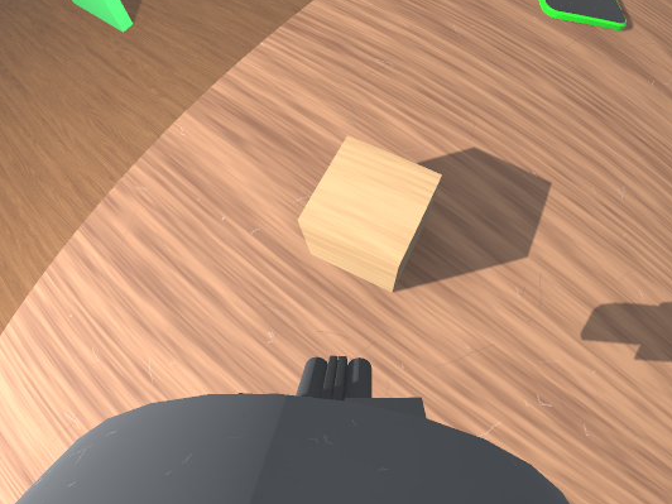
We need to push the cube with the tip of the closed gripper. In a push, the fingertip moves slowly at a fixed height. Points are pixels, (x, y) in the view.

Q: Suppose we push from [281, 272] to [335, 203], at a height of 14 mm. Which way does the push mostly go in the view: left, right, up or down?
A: up

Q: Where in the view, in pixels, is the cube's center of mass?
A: [371, 217]

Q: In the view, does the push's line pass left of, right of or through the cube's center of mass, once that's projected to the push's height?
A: Left of it

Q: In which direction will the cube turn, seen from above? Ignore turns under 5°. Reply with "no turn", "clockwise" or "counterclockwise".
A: clockwise
